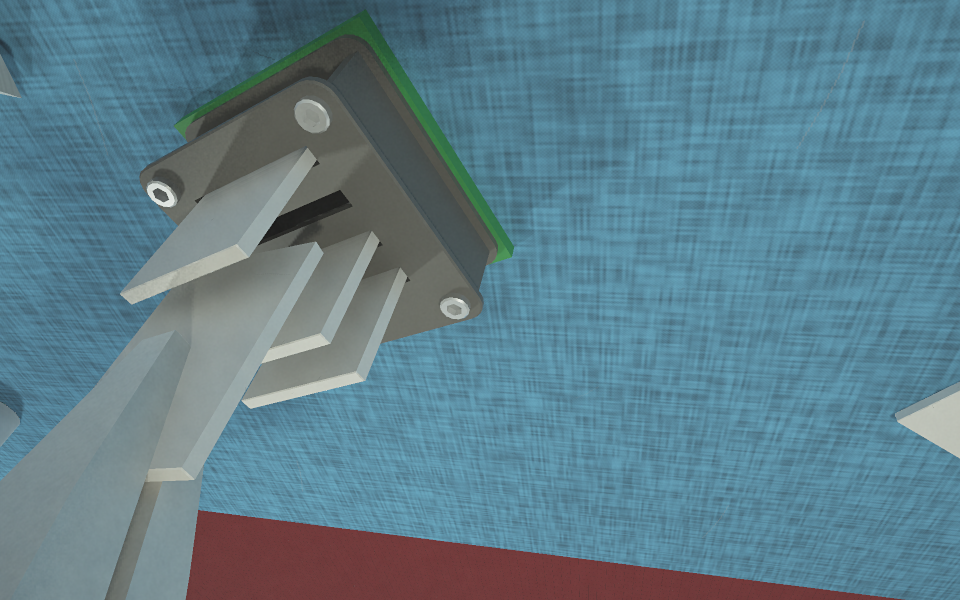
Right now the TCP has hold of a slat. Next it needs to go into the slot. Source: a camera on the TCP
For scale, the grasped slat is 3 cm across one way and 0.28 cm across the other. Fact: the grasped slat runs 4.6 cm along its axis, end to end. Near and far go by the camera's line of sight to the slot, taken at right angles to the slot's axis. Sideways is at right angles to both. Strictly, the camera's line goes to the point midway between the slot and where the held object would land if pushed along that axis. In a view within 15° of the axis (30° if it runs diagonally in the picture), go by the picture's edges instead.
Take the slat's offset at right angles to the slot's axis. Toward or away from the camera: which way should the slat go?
Away from the camera
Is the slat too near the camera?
Yes
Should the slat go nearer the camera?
No
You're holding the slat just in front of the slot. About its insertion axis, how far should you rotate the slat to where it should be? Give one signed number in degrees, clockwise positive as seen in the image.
-9°
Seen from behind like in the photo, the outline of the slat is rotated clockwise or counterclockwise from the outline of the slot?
clockwise
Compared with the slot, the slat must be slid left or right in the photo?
Right
